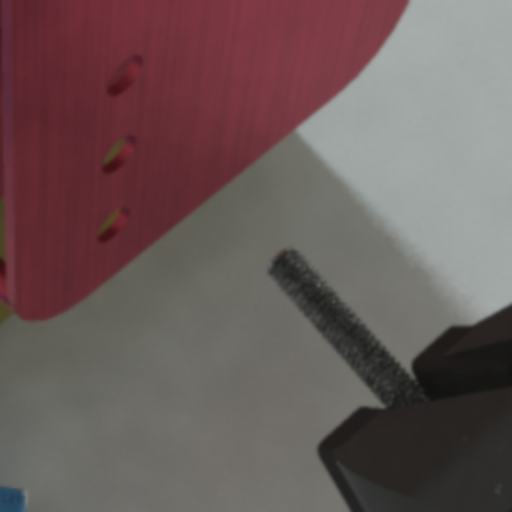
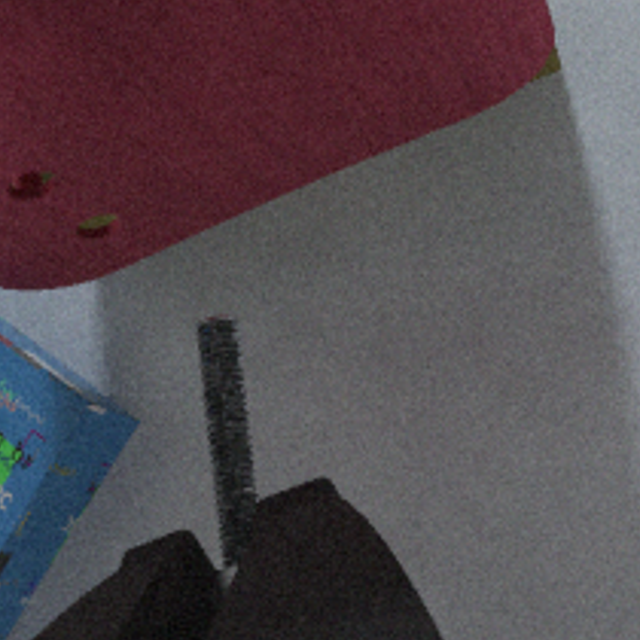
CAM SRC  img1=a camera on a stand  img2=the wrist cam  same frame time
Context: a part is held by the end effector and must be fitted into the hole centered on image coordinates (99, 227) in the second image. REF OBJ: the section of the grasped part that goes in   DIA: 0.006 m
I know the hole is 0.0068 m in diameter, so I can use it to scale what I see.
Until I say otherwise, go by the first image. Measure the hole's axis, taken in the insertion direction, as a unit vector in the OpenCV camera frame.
[-0.68, -0.64, 0.34]
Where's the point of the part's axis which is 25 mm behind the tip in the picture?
[387, 379]
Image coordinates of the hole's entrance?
[113, 225]
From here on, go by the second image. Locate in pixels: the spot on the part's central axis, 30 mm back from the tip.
[241, 543]
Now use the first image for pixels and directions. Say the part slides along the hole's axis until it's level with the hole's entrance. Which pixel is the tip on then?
[176, 173]
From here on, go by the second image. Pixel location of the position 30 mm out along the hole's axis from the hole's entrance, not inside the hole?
[146, 414]
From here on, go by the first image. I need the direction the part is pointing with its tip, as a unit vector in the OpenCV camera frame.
[-0.55, -0.73, 0.40]
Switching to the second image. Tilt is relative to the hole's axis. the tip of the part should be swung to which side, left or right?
left
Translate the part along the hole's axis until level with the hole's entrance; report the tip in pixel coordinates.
[178, 186]
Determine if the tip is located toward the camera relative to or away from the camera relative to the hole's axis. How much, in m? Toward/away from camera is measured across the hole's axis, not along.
toward, 0.005 m
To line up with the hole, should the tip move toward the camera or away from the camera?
away
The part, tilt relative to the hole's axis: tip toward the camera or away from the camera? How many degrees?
toward, 3°
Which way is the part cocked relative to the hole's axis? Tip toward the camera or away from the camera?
toward
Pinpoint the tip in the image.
[217, 322]
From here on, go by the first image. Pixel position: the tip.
[281, 259]
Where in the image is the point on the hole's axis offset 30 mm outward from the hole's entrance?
[257, 348]
